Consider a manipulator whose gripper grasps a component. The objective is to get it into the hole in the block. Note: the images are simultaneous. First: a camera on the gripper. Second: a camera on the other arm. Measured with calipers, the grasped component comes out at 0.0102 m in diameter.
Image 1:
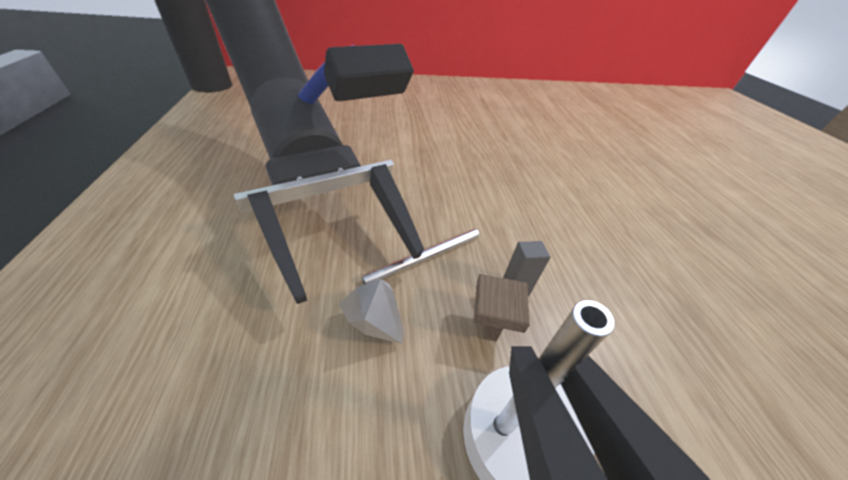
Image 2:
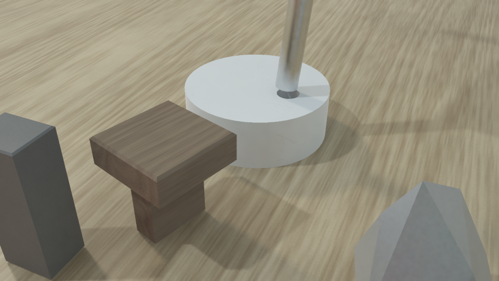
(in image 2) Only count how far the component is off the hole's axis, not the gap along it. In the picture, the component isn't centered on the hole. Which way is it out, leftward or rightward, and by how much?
Leftward, 1 mm

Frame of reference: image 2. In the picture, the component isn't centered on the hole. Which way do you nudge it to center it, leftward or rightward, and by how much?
Rightward, 1 mm

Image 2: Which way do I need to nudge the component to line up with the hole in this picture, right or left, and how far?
Right, 1 mm

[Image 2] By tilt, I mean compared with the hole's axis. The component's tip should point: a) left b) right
b
